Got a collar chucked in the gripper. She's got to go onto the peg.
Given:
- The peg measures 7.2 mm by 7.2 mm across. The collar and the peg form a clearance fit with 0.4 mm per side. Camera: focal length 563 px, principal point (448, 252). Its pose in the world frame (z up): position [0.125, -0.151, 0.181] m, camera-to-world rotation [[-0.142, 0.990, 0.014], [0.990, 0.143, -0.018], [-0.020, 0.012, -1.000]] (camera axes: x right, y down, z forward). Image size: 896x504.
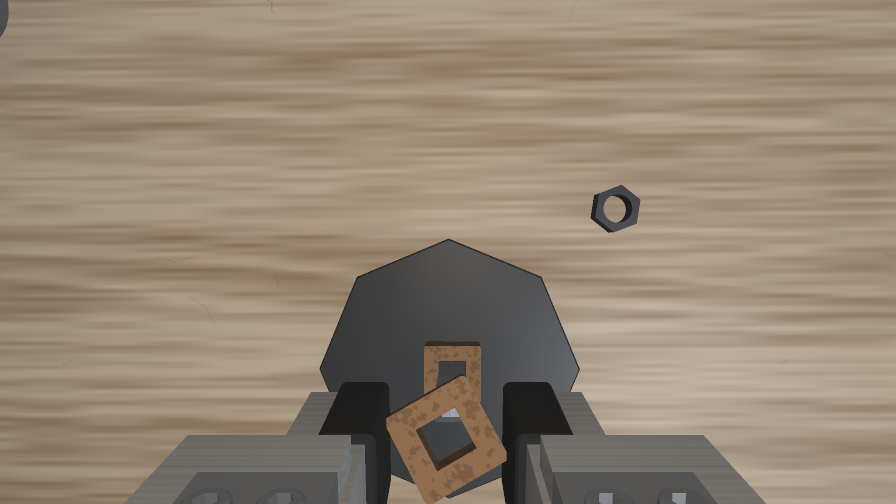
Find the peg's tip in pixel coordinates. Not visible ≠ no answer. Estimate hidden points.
(450, 408)
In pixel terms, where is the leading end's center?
(446, 432)
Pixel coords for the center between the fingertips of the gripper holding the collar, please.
(446, 433)
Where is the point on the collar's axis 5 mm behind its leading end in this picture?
(446, 436)
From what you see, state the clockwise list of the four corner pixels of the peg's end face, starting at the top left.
(442, 400), (458, 400), (458, 417), (442, 417)
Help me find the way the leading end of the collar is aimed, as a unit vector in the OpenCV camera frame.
[0.00, 0.17, 0.99]
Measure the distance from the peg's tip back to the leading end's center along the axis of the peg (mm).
21.4 mm
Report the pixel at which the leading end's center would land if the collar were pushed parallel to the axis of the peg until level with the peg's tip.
(448, 401)
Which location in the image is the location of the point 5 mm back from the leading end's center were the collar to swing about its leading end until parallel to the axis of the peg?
(445, 441)
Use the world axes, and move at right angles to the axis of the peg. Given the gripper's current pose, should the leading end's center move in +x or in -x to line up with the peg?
+x
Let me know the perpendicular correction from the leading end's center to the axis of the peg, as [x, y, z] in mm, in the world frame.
[1.6, 0.7, 0.0]
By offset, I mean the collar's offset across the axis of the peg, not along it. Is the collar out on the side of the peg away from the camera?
No
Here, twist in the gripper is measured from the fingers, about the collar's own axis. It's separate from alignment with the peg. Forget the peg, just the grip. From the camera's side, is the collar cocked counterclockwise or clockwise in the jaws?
counterclockwise
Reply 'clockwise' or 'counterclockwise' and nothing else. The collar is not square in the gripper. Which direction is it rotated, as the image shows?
counterclockwise
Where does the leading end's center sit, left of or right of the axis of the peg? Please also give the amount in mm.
left, 0.6 mm
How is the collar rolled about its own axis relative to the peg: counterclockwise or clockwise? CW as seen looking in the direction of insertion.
counterclockwise
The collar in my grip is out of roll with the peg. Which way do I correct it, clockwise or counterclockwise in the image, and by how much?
Clockwise, by 29°.
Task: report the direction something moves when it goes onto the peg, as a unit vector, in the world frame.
[0.00, 0.00, -1.00]
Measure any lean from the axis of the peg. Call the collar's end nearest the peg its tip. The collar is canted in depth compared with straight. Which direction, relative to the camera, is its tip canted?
Away from the camera
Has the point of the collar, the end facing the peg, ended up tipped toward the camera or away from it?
Away from it
